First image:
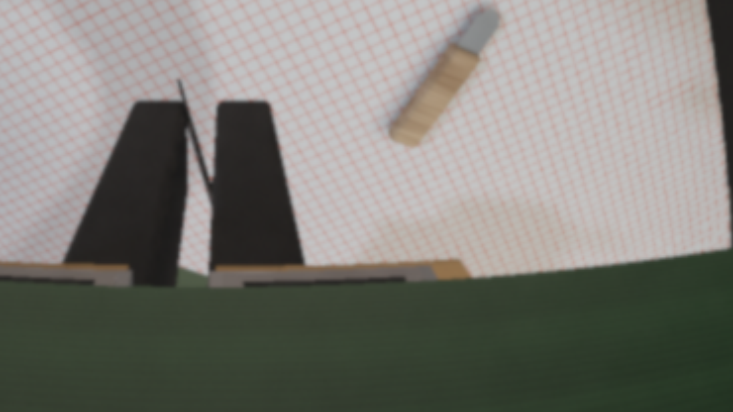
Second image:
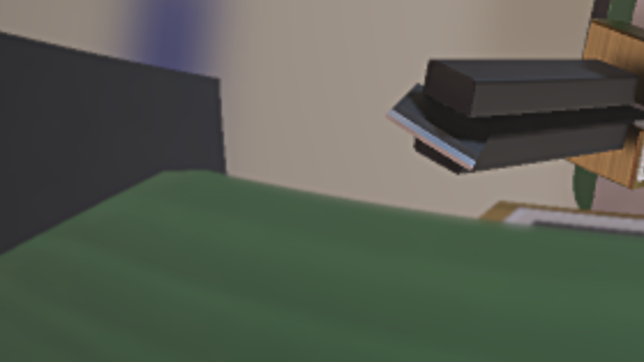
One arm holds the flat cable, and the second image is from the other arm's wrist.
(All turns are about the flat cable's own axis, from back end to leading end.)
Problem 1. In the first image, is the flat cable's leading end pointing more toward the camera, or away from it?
away
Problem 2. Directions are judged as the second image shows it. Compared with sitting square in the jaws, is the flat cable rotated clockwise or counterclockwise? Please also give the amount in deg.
16 degrees clockwise
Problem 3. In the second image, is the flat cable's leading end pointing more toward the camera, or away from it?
toward
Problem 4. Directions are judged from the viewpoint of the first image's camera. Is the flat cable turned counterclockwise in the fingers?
yes
